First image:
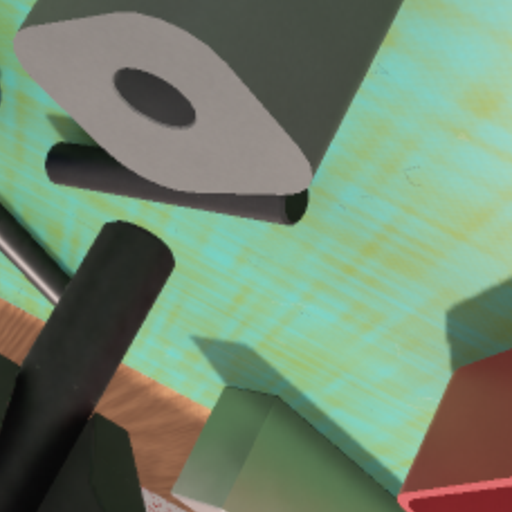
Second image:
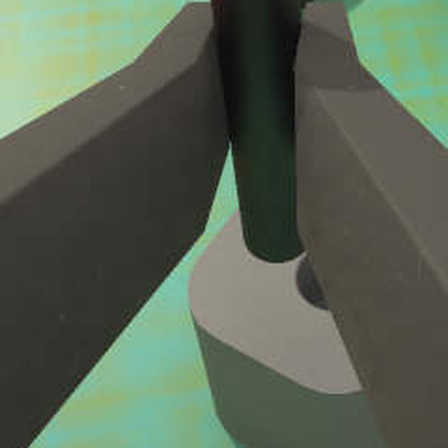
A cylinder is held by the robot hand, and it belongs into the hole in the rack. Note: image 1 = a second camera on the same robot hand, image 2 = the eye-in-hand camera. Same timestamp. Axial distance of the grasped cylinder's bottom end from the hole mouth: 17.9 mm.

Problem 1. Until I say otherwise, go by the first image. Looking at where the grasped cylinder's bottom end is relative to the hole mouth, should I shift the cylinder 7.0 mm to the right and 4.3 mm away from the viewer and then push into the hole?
No. That move goes the wrong way. Move the cylinder 7.0 mm to the left and 4.3 mm away from the viewer. Then push it straight in.
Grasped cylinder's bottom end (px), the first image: (142, 240)
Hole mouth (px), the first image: (153, 99)
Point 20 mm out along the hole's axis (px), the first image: (75, 236)
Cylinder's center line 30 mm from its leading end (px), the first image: (8, 471)
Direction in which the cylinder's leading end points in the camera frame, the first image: [0.48, -0.84, 0.27]
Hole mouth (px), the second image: (334, 275)
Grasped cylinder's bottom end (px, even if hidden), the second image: (278, 235)
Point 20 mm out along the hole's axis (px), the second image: (328, 194)
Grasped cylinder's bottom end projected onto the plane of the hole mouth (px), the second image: (288, 306)
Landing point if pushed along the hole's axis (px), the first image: (211, 114)
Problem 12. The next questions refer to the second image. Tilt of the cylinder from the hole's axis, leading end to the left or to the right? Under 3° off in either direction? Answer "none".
none
